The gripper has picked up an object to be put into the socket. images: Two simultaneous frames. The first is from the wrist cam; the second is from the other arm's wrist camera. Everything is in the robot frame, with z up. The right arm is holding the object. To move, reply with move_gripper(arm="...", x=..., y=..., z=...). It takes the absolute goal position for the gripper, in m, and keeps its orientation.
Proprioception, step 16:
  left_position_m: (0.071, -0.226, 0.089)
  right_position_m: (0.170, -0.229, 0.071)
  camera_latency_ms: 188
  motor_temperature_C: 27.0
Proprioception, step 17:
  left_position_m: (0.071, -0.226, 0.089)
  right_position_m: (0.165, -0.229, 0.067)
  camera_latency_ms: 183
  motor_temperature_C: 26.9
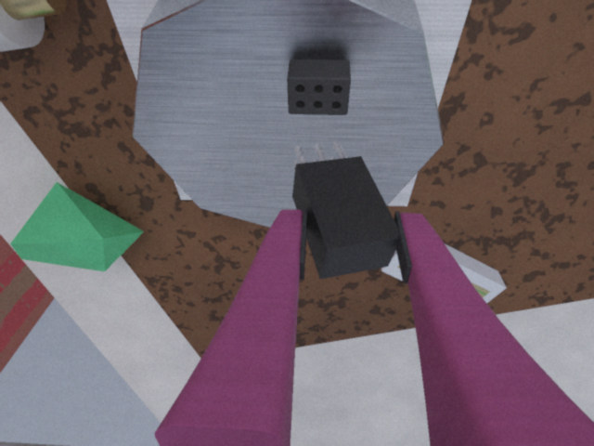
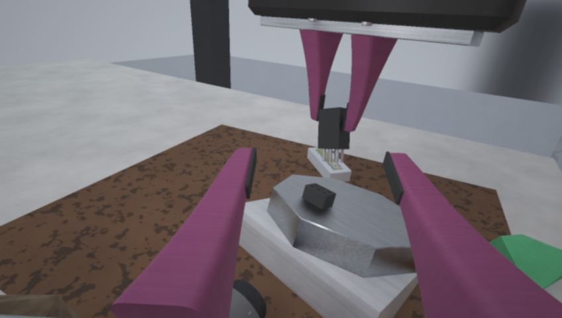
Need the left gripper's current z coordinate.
0.089
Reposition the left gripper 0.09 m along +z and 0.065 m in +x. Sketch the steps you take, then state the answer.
Now at (0.071, -0.226, 0.089)
Move by (0.065, 0.000, 0.090)
x: 0.071 + 0.065 = 0.136
y: -0.226 + 0.000 = -0.226
z: 0.089 + 0.090 = 0.179
Final answer: move_gripper(arm="left", x=0.136, y=-0.226, z=0.179)
